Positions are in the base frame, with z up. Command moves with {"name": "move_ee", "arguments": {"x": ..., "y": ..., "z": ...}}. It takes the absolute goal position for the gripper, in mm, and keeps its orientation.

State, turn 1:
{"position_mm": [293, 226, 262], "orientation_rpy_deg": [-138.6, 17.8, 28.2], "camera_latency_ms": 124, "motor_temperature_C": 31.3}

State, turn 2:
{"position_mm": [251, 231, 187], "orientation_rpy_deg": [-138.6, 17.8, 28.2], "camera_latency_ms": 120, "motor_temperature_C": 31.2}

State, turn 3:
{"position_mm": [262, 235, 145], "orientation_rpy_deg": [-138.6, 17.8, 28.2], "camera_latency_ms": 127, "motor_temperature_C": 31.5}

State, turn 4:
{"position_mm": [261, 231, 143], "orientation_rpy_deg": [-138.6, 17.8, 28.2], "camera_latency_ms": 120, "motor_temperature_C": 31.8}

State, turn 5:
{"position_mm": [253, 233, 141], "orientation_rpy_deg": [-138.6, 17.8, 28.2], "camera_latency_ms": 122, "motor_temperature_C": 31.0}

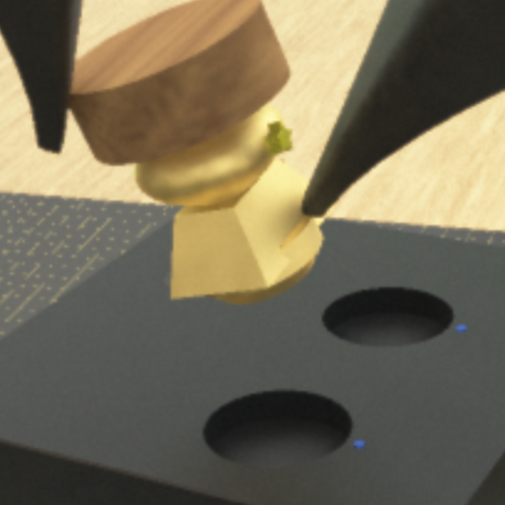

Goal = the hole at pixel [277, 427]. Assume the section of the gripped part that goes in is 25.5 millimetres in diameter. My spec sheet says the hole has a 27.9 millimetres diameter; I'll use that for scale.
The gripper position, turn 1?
[293, 226, 262]

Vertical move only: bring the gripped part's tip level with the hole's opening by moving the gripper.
{"name": "move_ee", "arguments": {"x": 253, "y": 233, "z": 120}}

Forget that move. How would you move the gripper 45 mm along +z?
{"name": "move_ee", "arguments": {"x": 253, "y": 233, "z": 186}}
